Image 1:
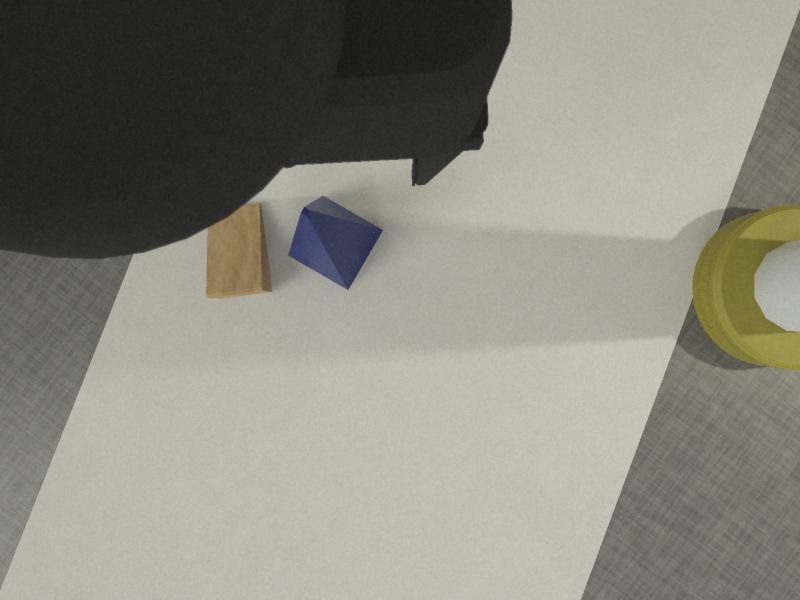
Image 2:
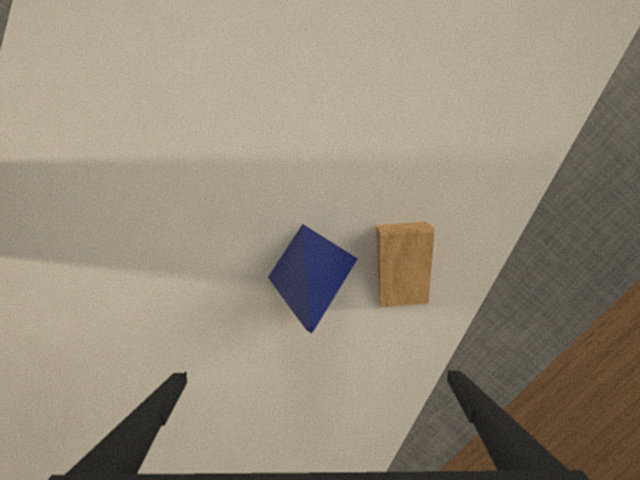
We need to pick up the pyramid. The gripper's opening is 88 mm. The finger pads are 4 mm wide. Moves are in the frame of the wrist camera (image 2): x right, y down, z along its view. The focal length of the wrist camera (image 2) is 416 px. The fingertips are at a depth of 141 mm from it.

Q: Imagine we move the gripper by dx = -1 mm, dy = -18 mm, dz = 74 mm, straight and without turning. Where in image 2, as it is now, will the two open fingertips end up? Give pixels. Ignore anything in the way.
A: (231, 295) and (402, 294)

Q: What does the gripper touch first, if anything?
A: Nothing

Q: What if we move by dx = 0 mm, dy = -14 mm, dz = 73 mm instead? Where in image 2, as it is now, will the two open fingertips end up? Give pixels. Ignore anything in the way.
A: (232, 303) and (403, 302)

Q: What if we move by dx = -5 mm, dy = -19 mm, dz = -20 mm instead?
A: (147, 334) and (451, 332)
